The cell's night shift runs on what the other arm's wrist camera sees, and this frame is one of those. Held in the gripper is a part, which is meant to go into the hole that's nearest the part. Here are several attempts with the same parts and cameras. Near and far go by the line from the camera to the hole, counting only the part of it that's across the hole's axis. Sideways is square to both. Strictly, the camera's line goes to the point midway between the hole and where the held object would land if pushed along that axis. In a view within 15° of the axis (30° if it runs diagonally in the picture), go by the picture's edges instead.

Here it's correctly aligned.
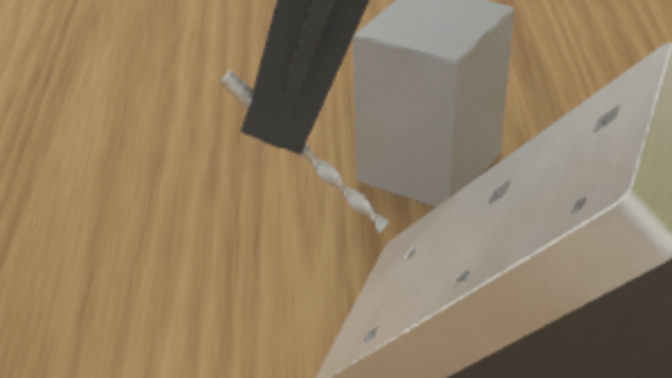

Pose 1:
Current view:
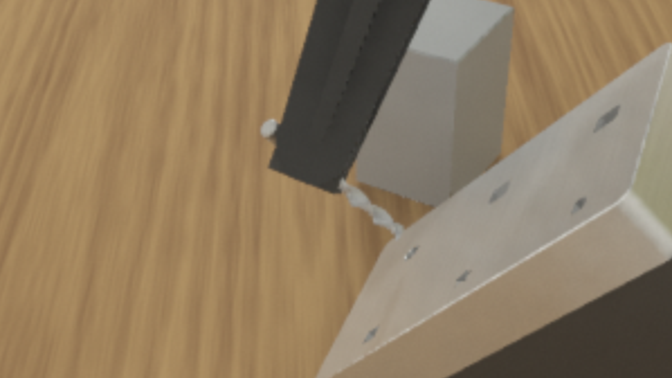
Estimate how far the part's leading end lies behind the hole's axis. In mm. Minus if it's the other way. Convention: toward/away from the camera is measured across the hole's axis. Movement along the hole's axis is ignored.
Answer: -3
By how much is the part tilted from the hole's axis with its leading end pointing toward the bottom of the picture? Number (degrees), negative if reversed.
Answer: -3
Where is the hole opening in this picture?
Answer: (411, 252)

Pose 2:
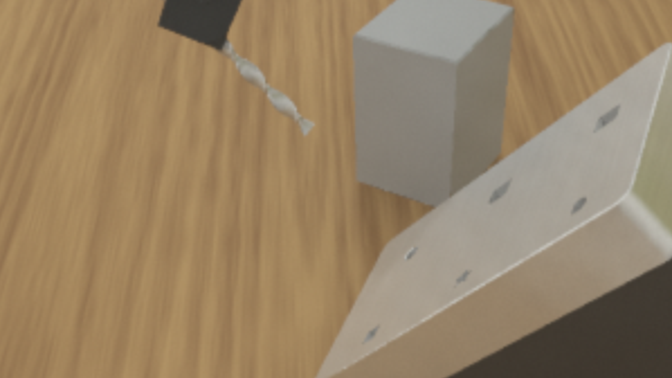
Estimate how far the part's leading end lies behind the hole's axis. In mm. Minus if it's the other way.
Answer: 0
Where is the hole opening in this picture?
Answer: (411, 252)

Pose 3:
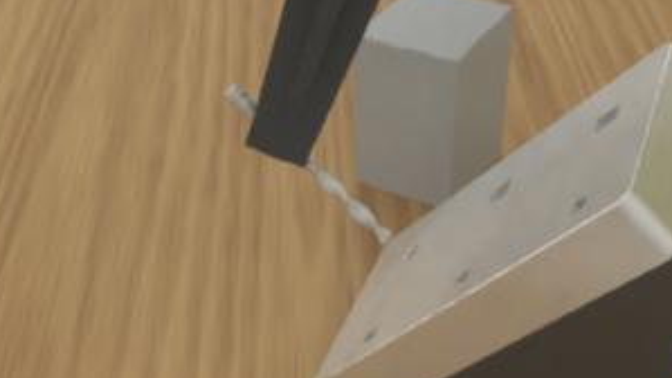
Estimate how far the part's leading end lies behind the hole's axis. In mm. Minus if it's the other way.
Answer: 0
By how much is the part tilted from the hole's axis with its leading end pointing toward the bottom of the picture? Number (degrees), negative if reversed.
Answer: 0
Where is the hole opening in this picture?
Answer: (411, 252)

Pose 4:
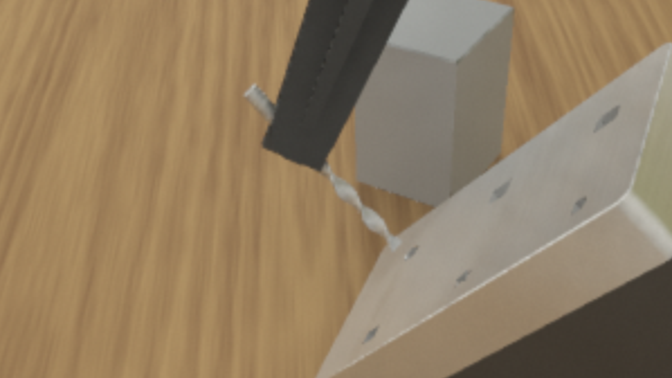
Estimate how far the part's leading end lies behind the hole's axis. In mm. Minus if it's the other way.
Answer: 0
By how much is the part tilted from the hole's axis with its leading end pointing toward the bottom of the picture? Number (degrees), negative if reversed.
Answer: +3
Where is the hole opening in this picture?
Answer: (411, 252)

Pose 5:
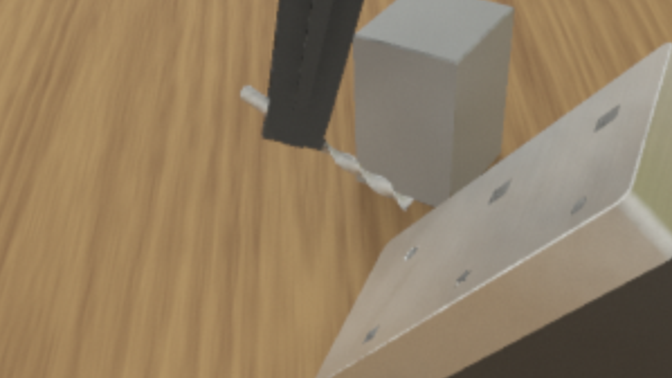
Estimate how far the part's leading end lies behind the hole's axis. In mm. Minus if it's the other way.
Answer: 0
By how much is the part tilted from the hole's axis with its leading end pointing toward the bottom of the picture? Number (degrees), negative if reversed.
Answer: -9
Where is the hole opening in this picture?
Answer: (411, 252)

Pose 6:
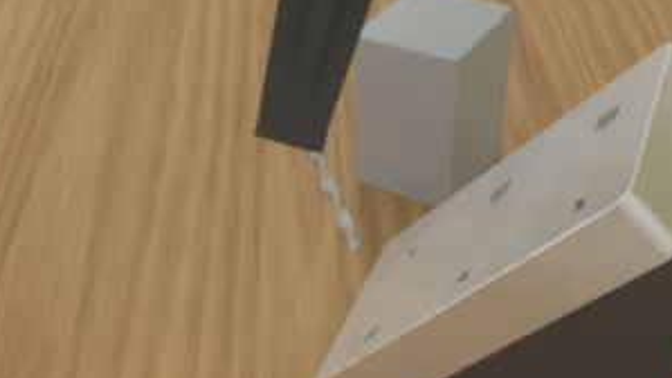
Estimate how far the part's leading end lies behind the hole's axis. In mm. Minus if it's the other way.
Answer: 0
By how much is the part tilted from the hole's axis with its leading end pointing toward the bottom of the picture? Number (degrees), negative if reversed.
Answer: +19
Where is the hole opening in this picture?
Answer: (411, 252)

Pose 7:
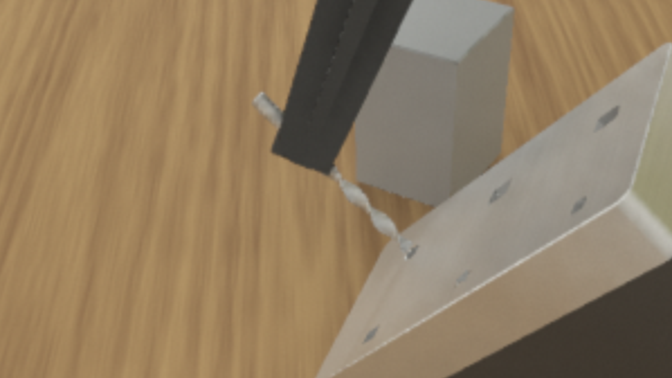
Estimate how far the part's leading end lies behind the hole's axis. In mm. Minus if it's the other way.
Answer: +1
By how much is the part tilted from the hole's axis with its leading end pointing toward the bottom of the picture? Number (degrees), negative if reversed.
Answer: +1
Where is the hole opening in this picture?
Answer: (411, 252)
